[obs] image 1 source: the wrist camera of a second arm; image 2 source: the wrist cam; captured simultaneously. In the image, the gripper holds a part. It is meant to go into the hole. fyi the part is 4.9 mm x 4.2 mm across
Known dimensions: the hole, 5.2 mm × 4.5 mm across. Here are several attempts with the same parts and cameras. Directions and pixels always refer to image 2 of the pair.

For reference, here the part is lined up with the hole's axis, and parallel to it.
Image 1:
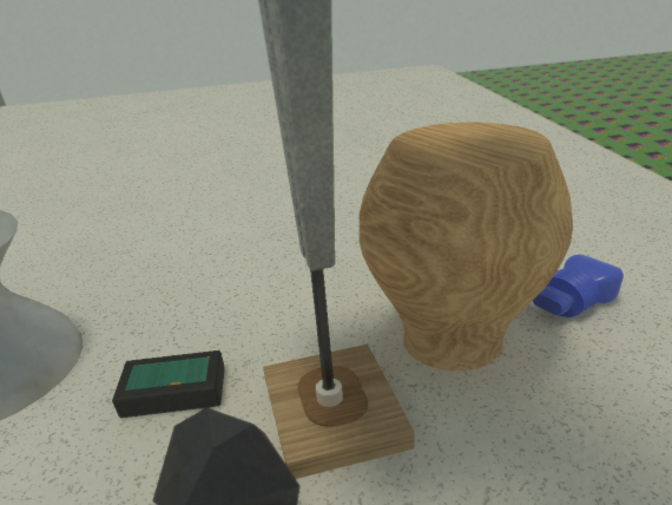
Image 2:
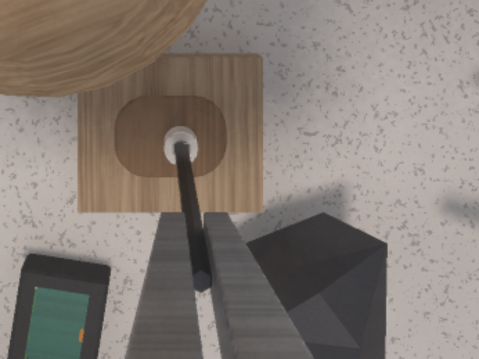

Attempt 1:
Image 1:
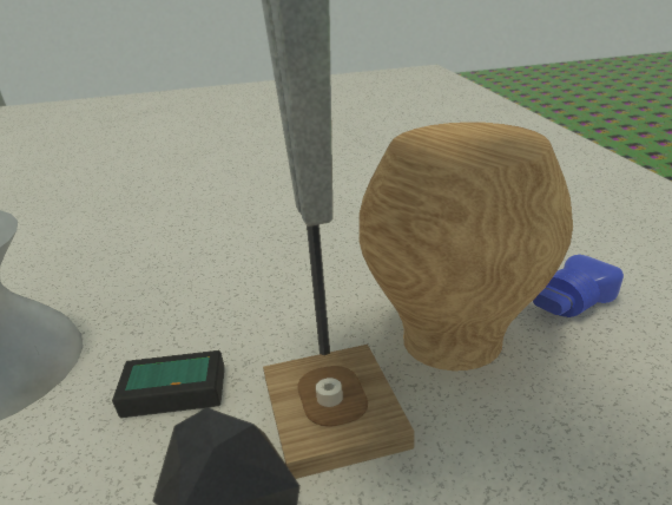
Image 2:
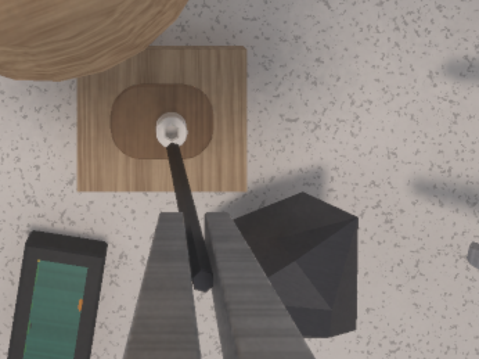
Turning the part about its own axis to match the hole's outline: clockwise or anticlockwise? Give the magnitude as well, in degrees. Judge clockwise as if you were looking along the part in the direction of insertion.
Clockwise, 14 degrees

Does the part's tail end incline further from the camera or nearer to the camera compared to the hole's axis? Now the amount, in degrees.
0 degrees

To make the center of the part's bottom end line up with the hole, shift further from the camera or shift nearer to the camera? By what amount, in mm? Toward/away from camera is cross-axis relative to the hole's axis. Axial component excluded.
Nearer, 0.1 mm
